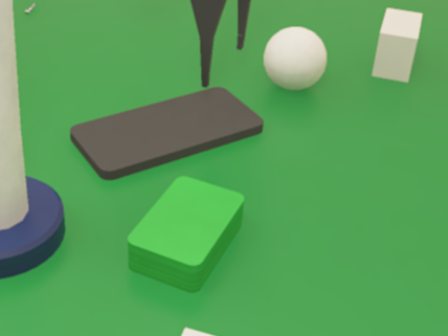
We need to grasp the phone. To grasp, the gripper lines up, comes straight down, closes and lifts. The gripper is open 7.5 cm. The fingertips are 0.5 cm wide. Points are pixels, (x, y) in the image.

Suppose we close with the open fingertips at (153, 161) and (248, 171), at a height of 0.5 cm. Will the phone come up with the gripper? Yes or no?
No
